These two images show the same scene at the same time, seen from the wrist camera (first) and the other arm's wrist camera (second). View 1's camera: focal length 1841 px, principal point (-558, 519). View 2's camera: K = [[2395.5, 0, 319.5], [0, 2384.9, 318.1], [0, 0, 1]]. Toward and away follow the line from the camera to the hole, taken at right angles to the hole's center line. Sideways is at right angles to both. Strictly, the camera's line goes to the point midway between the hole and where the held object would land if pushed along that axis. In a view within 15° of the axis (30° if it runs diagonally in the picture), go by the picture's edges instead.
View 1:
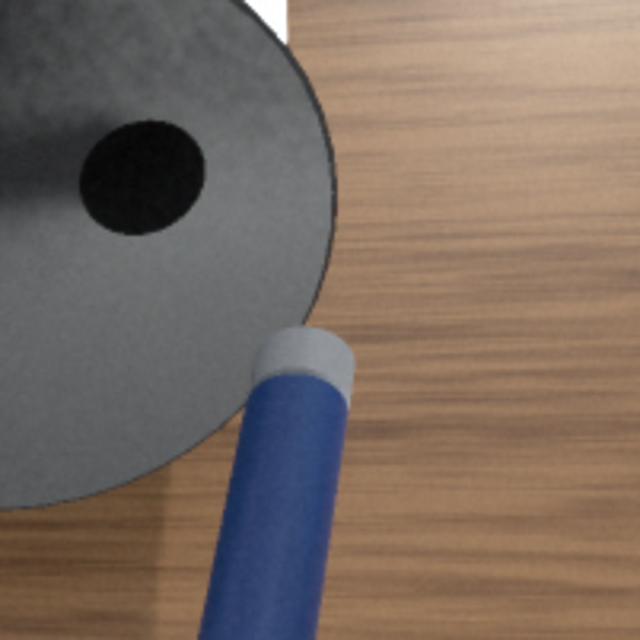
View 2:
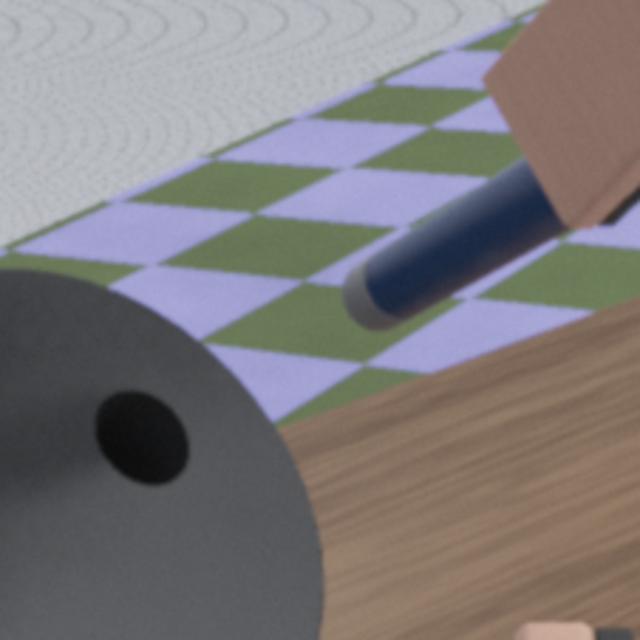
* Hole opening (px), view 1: (141, 178)
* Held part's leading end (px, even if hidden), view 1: (305, 358)
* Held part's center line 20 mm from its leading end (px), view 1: (282, 487)
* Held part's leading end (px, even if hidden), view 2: (373, 297)
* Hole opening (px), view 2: (142, 437)
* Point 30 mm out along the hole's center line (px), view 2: (256, 330)
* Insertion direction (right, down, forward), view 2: [-0.52, 0.47, 0.71]
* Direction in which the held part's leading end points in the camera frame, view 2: [-0.35, 0.21, 0.91]
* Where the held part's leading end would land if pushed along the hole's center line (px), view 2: (201, 451)
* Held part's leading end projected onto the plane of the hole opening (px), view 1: (209, 207)
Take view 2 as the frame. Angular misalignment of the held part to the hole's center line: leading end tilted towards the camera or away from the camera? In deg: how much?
21° away
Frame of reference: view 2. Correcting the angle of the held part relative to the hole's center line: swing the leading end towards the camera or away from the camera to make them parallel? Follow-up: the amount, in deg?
21° towards
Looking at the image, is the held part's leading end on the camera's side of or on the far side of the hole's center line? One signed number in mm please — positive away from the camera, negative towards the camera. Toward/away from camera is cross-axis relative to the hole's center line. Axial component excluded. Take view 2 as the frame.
6
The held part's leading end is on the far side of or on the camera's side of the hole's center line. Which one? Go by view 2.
Far side
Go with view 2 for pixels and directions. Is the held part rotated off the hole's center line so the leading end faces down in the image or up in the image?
Up
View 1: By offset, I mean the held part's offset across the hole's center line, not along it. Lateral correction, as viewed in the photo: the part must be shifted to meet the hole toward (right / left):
Left
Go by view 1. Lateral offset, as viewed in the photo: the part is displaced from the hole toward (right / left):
Right
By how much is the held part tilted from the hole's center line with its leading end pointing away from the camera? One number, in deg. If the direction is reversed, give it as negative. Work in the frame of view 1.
-1
